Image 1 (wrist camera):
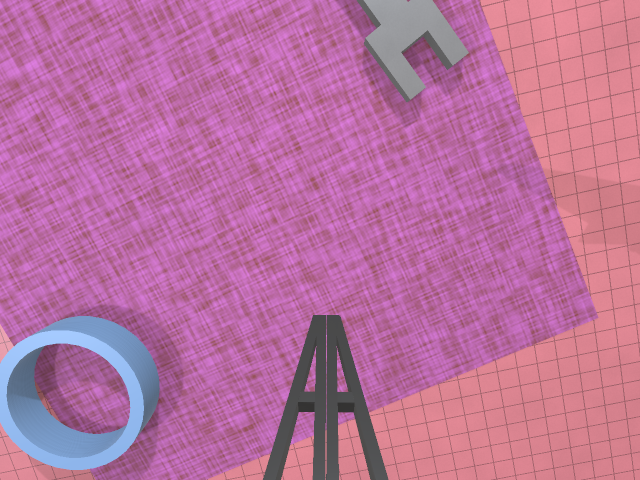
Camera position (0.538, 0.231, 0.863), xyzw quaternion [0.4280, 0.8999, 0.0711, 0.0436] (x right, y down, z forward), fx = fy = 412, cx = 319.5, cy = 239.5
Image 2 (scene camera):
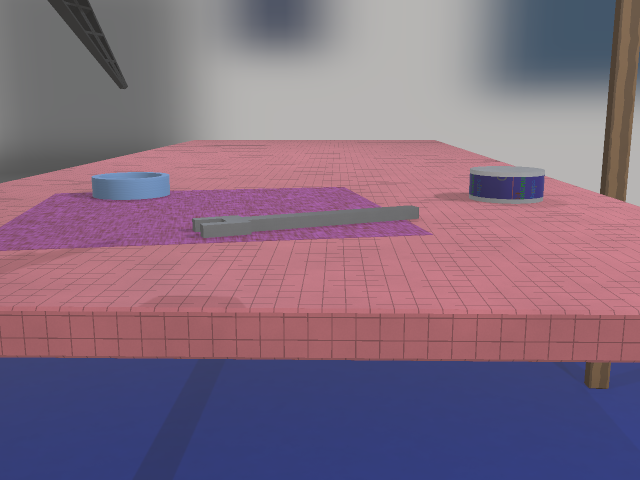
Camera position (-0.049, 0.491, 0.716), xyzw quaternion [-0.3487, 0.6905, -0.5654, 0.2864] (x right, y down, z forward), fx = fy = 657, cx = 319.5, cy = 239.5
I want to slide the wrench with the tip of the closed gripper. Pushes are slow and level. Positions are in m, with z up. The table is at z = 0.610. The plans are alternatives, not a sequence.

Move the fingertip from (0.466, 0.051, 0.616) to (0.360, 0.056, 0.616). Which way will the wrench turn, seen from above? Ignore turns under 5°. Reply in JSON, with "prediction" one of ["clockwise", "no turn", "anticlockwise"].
{"prediction": "clockwise"}

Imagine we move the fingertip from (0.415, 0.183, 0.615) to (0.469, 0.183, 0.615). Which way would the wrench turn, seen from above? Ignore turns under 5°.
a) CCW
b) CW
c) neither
b

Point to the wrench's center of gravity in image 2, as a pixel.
(304, 220)
